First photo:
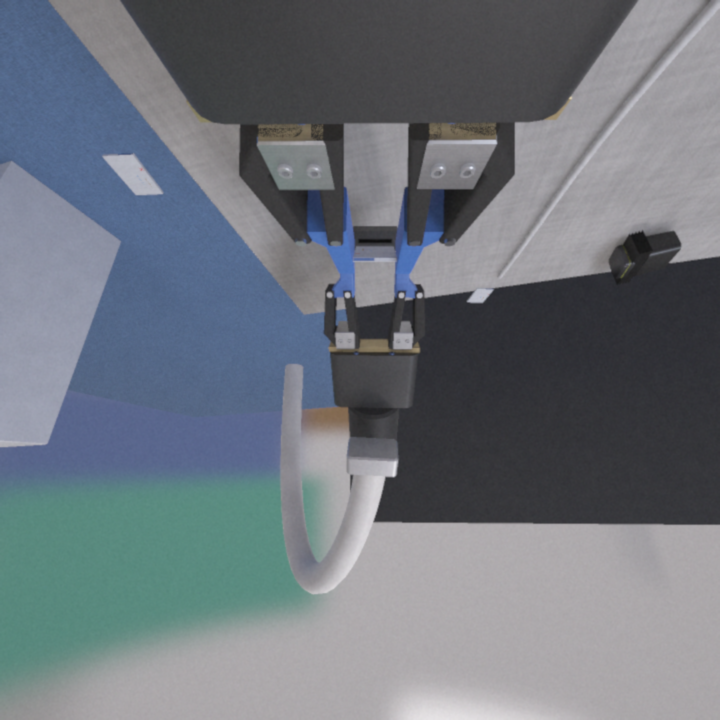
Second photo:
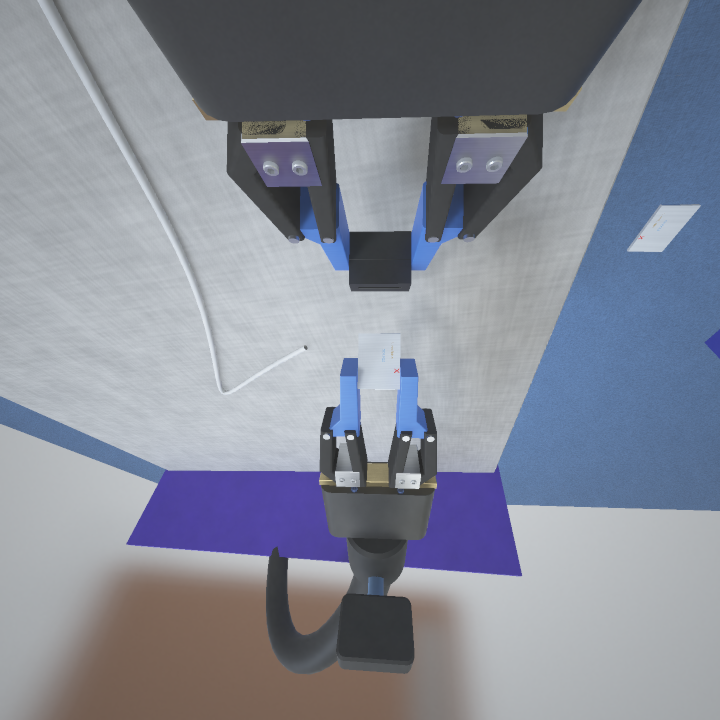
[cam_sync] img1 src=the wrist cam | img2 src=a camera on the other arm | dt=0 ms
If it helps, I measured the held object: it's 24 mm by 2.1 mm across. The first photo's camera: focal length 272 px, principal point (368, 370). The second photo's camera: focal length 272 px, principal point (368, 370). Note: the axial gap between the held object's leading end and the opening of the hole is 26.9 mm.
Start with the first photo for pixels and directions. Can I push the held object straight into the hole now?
Yes. It's lined up and straight, so guide it straight in.
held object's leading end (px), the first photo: (374, 248)
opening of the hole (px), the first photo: (375, 241)
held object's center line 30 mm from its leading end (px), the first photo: (374, 258)
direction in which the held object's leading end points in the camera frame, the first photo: [0.02, -0.56, 0.83]
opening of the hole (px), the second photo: (379, 287)
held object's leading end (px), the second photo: (379, 333)
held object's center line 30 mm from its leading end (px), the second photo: (378, 385)
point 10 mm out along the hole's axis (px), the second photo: (379, 304)
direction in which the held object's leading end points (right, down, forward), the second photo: [0.02, -1.00, 0.04]
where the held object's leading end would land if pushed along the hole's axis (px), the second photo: (379, 287)
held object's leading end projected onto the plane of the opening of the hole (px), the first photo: (375, 241)
